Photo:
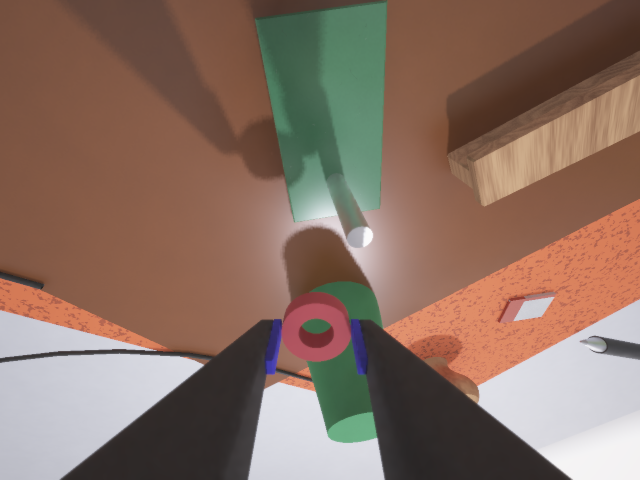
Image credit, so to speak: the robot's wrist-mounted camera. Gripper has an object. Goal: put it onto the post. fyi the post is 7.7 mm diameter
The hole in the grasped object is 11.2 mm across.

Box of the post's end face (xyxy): [347, 226, 372, 248]
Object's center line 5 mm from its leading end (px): [316, 329]
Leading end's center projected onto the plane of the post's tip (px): [314, 308]
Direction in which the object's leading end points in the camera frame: [0.00, -0.33, 0.94]
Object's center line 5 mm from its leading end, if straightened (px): [318, 332]
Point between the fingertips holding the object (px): [316, 325]
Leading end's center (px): [316, 319]
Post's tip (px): [359, 237]
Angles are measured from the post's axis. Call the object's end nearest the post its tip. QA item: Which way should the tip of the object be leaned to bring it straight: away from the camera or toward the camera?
The tip should be leaned 18° toward the camera.
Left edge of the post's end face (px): [347, 240]
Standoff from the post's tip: 4.9 mm
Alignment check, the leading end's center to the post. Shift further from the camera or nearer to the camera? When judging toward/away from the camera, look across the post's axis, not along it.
Nearer
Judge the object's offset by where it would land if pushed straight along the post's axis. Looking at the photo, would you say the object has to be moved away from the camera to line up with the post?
No
